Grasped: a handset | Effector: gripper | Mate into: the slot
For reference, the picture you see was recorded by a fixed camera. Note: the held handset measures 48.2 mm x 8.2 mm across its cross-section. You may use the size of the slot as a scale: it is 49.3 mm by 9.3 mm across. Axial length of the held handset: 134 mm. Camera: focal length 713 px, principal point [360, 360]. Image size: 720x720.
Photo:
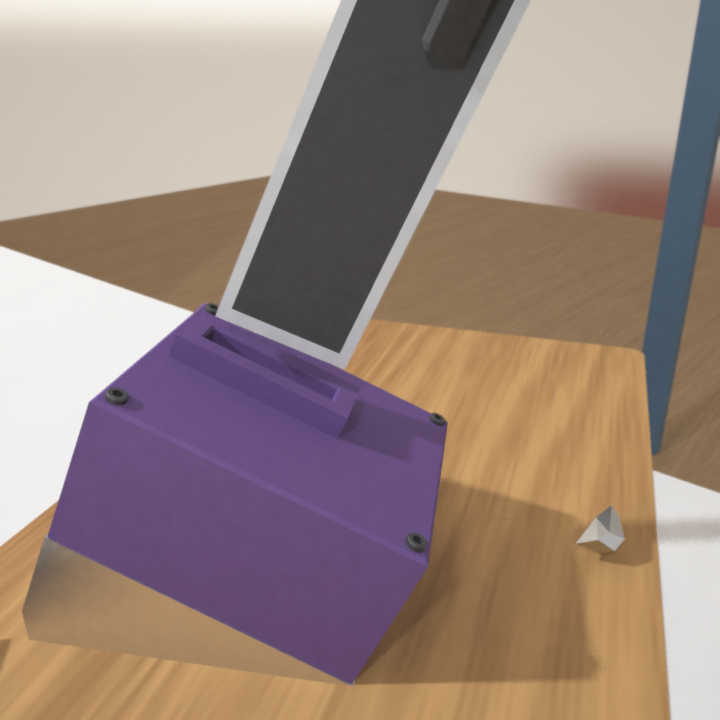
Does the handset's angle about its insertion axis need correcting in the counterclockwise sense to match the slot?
No.

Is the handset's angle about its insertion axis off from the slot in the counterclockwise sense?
Yes.

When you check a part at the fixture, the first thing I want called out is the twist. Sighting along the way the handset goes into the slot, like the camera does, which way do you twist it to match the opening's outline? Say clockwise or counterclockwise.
clockwise

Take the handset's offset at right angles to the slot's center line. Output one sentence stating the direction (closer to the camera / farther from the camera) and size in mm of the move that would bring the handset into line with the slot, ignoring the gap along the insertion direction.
Move it 3.6 mm closer to the camera.

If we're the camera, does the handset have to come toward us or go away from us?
toward us

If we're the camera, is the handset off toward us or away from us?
away from us

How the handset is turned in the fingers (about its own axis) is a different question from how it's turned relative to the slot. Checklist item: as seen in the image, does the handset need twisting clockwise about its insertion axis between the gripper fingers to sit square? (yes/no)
No

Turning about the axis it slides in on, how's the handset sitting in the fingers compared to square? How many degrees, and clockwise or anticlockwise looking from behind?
27 degrees clockwise

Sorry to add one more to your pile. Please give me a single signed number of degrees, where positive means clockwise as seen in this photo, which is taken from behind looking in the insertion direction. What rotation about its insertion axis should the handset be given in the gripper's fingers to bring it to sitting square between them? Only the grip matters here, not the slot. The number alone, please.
-27
